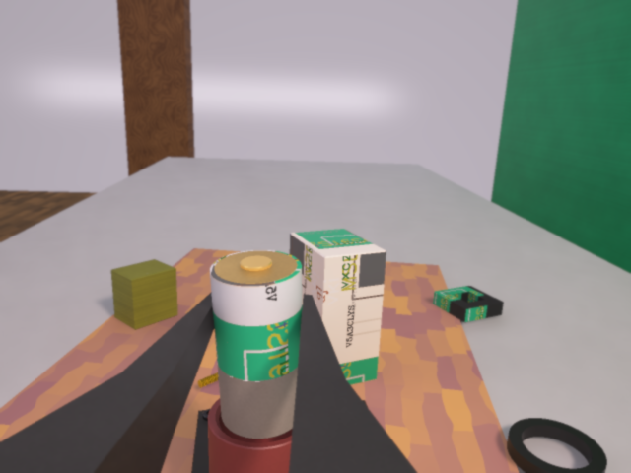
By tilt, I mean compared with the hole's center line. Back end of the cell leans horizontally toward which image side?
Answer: Left
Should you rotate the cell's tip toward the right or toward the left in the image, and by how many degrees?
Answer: Toward the left, 3°
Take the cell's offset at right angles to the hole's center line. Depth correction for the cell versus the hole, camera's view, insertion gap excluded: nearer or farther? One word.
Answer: farther
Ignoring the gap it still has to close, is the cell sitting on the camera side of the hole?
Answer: Yes
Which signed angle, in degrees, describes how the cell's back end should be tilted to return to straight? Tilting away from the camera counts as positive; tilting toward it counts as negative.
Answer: +4°
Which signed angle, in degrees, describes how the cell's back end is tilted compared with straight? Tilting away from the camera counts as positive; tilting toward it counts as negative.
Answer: -4°
